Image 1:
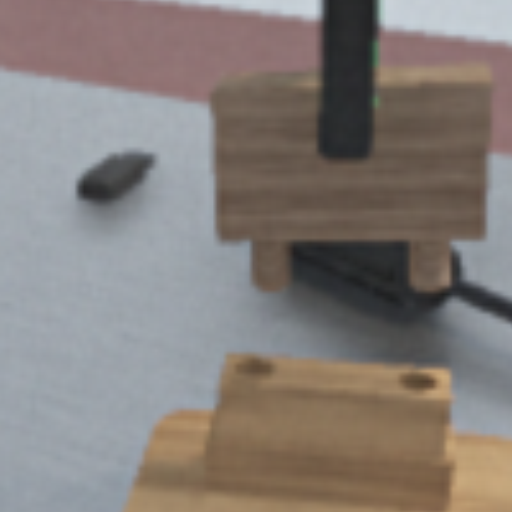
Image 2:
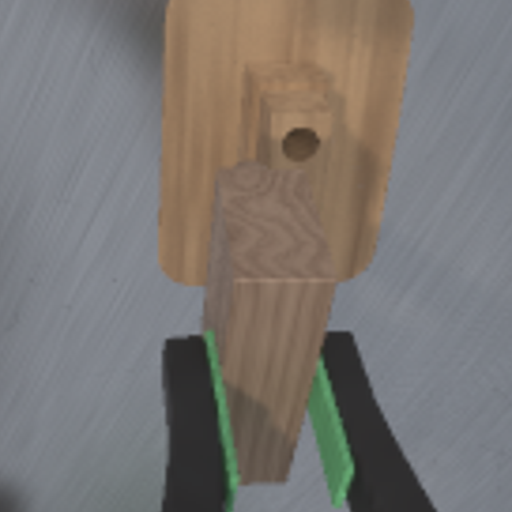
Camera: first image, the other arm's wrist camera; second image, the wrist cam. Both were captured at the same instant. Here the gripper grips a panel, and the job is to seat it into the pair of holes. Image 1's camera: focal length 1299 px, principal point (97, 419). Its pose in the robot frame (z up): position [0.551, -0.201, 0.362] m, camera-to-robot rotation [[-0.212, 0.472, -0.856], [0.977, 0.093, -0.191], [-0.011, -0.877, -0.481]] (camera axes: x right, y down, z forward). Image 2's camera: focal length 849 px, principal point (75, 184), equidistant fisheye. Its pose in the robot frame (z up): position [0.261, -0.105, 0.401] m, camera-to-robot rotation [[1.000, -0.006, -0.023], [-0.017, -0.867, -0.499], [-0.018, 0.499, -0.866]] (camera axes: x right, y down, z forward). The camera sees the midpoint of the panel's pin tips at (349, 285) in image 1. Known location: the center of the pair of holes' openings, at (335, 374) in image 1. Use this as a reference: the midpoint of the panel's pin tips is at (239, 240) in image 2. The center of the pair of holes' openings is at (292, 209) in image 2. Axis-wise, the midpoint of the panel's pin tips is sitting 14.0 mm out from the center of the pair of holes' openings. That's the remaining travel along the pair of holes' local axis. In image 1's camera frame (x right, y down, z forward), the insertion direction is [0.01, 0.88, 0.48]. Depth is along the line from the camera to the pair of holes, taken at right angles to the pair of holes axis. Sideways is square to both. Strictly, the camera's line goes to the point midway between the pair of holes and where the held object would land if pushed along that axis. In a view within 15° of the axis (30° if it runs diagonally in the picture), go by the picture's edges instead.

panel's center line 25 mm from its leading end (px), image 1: (349, 169)
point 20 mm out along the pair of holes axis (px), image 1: (343, 285)
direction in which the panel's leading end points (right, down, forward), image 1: [0.08, 0.90, 0.44]
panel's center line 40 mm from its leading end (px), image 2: (262, 381)
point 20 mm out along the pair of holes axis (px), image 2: (311, 259)
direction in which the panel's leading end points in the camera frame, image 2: [0.05, -0.57, 0.82]
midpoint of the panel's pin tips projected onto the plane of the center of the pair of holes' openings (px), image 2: (230, 205)
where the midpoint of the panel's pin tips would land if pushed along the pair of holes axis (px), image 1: (343, 345)
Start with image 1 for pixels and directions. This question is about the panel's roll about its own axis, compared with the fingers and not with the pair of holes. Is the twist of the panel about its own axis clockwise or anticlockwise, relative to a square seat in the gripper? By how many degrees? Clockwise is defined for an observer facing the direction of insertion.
anticlockwise, 0.2°
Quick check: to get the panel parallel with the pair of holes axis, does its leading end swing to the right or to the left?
left
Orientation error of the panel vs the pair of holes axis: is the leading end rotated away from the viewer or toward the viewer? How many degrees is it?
toward, 1.8°
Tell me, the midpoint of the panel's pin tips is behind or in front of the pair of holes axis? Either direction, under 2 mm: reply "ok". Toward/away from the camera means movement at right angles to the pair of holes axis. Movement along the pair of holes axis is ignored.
behind
